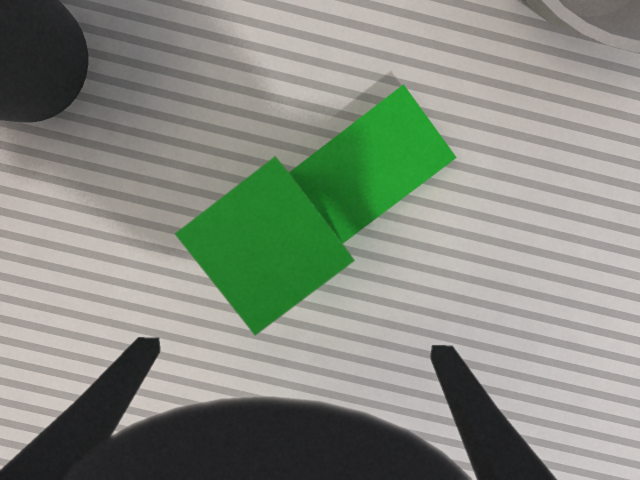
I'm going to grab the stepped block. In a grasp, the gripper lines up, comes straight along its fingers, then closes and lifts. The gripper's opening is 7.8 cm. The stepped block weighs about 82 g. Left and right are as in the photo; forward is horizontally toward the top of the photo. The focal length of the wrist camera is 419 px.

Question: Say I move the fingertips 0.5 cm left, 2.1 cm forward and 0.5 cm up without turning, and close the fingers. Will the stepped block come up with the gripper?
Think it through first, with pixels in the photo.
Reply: Open fingertips: [132, 274] and [418, 282]
Their height above the table: 5.9 cm
Way in: clear.
The fingers overlap it by 0.4 cm from their tips.
They meet a corner or a slope.
That's too steep for friction to hold.
Answer: No.
